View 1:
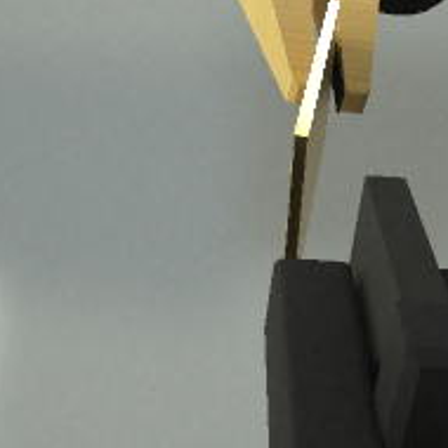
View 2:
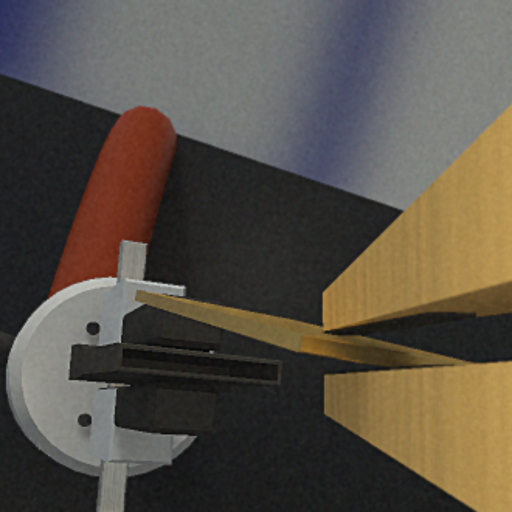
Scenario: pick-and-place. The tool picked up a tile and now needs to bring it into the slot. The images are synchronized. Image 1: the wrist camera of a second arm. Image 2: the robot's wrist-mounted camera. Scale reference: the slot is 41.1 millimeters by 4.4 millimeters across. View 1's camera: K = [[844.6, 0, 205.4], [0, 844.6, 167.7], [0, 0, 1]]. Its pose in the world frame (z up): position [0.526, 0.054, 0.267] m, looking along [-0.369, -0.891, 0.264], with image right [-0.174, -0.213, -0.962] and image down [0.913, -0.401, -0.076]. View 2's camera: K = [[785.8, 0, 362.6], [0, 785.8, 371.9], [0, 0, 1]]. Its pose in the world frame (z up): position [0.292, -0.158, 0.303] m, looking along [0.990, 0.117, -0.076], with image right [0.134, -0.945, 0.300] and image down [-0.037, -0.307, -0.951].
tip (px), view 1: [292, 226]
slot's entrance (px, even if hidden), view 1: [364, 279]
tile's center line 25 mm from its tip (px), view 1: [306, 166]
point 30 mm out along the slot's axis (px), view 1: [344, 194]
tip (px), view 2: [217, 310]
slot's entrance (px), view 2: [204, 365]
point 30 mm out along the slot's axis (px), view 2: [253, 361]
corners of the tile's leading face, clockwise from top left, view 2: [136, 289], [291, 319], [289, 329], [134, 300]
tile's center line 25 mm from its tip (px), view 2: [258, 321]
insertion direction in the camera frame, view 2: [-0.53, 0.02, 0.85]
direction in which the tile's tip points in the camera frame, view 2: [-0.51, -0.16, 0.85]
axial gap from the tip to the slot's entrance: 12.2 mm
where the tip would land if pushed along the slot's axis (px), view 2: [199, 314]
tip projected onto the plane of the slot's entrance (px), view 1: [297, 263]

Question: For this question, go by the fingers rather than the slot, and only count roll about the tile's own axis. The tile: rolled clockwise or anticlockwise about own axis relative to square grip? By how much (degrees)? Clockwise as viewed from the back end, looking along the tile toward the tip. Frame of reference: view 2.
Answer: 8 deg clockwise

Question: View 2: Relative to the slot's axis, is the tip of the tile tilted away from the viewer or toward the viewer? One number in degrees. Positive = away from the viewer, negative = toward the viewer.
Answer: 3

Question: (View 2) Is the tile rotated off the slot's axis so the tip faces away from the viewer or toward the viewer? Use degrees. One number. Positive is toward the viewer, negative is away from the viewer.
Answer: -3

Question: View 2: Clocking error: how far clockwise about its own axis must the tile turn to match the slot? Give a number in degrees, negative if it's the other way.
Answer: -3

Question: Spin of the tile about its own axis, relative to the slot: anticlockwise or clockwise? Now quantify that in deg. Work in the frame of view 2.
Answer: 3 deg clockwise

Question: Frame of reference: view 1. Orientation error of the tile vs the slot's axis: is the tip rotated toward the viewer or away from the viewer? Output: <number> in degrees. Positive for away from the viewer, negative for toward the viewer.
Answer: -3

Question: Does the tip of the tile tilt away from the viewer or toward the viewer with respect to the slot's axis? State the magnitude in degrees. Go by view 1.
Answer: 3 deg toward
